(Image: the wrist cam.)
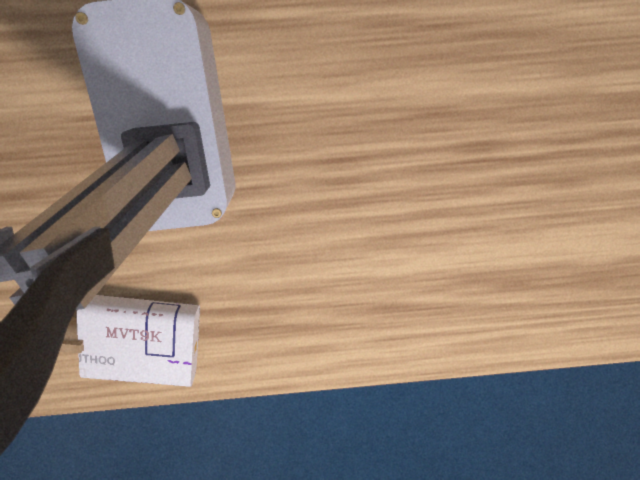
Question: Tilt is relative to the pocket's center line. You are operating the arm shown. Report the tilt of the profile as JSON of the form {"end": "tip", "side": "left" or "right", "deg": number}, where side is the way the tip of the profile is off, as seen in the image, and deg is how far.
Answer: {"end": "tip", "side": "right", "deg": 9}

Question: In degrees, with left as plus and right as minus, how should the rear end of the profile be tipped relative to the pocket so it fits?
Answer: -9°

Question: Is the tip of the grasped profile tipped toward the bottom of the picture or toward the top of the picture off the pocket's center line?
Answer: up

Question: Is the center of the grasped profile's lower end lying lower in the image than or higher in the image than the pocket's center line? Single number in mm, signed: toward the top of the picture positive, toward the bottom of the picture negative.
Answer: 2

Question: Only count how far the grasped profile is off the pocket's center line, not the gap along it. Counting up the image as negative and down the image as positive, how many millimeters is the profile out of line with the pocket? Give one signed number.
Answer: -2 mm

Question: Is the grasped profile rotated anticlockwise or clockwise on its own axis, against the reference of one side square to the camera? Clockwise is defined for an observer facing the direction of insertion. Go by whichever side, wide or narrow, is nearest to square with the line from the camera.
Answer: clockwise

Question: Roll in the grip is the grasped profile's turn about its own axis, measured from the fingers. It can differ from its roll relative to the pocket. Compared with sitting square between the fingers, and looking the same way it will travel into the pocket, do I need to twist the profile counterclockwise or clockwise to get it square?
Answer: clockwise

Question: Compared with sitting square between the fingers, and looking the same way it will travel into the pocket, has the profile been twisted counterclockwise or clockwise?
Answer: counterclockwise

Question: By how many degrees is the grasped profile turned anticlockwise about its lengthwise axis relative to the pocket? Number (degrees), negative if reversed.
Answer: 9

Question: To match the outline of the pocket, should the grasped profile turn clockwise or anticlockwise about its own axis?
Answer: clockwise
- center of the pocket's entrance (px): (164, 164)
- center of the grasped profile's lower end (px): (161, 161)
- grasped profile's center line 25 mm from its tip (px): (134, 187)
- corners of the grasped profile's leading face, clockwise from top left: (129, 144), (172, 133), (191, 178), (150, 186)
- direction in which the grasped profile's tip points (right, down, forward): [0.11, -0.53, 0.84]
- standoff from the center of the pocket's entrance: 4 mm
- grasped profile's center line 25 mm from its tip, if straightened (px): (142, 173)
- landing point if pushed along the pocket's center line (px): (163, 159)
